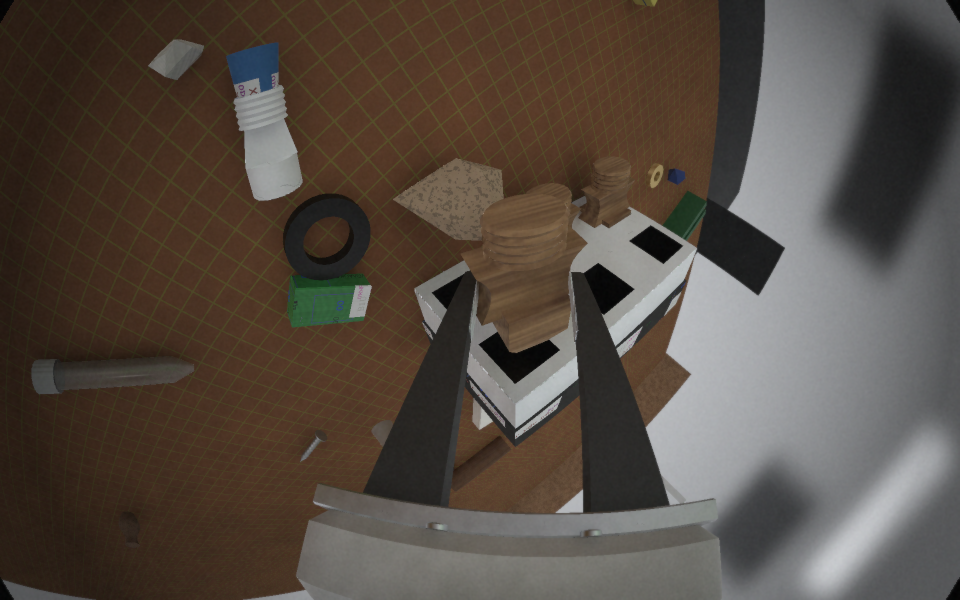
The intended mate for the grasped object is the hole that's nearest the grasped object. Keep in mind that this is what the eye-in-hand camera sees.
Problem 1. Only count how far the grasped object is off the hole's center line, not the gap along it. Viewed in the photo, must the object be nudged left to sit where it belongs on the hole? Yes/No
Yes
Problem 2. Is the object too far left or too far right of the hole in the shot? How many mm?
Right, 2 mm
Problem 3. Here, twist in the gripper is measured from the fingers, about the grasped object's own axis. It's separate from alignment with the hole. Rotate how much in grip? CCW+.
-28°
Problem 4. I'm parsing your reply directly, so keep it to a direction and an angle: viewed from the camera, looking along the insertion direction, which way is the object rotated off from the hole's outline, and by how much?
clockwise 14°
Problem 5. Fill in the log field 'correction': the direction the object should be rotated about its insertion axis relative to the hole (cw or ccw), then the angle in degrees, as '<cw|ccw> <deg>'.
ccw 14
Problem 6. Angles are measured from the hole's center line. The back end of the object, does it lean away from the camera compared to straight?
Yes
